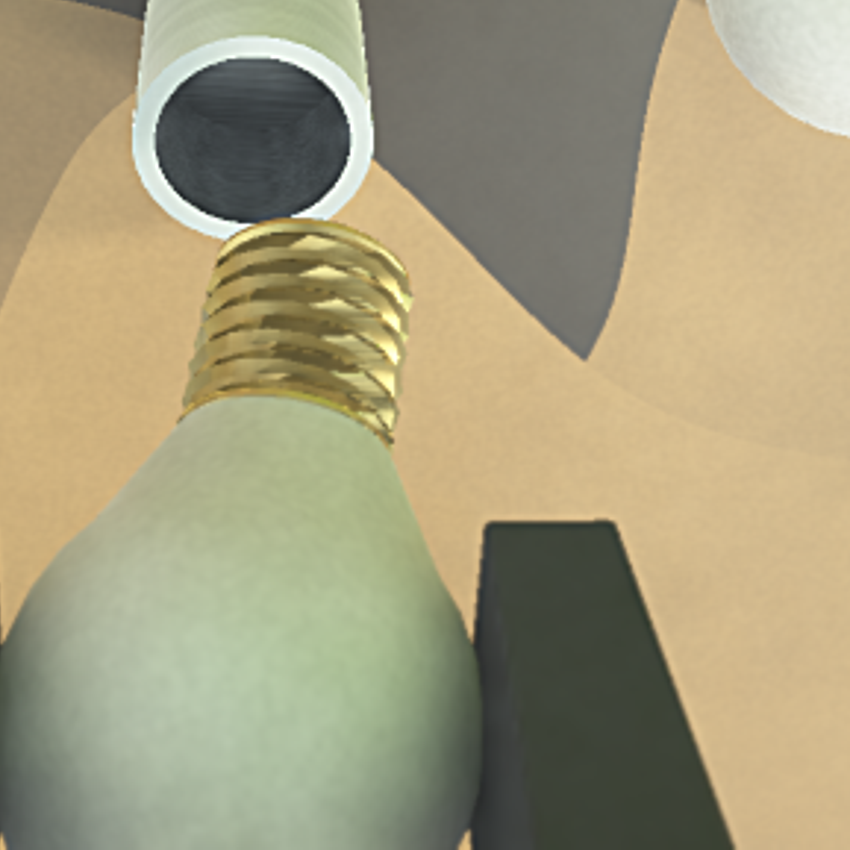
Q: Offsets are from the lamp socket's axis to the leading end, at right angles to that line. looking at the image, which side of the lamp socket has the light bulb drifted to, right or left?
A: right
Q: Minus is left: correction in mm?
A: -4.1 mm
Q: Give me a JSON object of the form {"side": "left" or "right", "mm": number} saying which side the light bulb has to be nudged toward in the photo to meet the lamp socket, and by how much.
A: {"side": "left", "mm": 4.1}
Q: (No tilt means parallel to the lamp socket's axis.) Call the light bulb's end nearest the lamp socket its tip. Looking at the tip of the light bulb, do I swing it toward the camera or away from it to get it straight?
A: Away
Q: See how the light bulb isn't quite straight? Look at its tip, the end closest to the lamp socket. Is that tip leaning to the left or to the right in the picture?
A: Right
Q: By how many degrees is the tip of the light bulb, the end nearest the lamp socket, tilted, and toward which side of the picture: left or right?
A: 10° to the right
